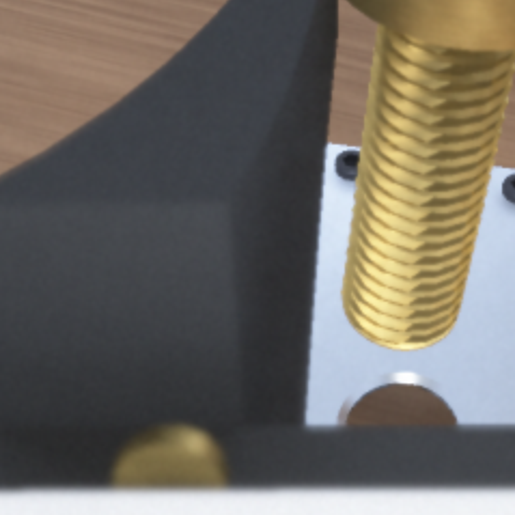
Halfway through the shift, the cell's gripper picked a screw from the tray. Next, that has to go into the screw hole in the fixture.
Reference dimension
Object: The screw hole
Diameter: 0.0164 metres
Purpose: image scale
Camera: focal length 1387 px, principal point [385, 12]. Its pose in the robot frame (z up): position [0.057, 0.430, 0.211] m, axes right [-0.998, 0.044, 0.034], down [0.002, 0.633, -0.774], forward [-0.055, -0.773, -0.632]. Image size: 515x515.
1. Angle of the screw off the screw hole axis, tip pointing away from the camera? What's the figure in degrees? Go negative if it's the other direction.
0
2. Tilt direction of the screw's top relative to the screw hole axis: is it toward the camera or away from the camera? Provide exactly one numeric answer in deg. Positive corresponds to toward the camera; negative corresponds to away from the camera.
0
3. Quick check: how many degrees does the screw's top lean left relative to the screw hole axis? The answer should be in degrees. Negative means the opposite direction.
-4
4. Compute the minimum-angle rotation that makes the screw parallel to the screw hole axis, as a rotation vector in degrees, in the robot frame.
[1, 4, 0]
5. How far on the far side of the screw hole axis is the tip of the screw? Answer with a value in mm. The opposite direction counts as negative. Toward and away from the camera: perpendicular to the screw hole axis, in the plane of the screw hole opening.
0
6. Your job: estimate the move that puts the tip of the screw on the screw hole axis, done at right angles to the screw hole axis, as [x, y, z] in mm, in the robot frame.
[-1.4, 0.4, 0.0]
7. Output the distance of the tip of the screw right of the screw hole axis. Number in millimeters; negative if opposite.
-1
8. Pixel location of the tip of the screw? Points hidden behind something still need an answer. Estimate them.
[400, 304]
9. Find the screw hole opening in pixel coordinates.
[402, 427]
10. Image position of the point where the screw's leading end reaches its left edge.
[345, 297]
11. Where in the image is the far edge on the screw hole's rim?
[405, 379]
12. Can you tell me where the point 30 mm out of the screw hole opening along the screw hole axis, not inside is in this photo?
[412, 291]
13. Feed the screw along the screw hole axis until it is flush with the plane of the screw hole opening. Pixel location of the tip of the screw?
[392, 425]
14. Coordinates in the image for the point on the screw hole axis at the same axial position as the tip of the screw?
[411, 306]
